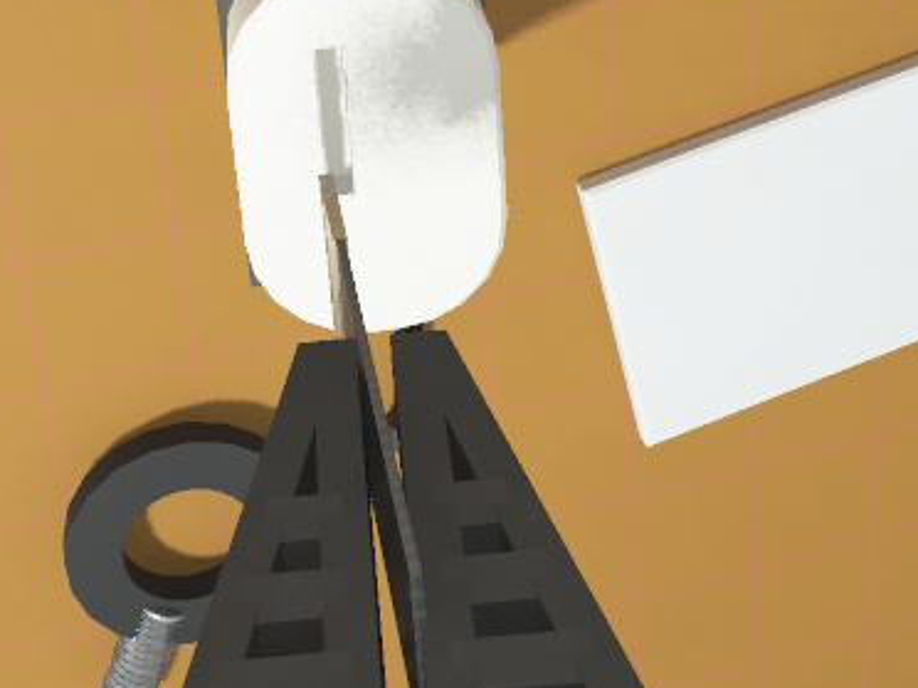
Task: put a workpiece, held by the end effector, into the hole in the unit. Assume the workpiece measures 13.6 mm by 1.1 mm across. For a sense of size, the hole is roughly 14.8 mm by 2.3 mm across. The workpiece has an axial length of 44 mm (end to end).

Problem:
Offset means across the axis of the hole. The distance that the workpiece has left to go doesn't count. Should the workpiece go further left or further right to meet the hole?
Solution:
right
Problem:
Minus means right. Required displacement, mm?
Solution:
-1.7 mm
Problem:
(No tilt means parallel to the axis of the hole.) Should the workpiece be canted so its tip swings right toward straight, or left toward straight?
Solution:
Right
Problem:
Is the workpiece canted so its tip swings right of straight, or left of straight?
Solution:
Left
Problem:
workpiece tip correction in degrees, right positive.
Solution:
3
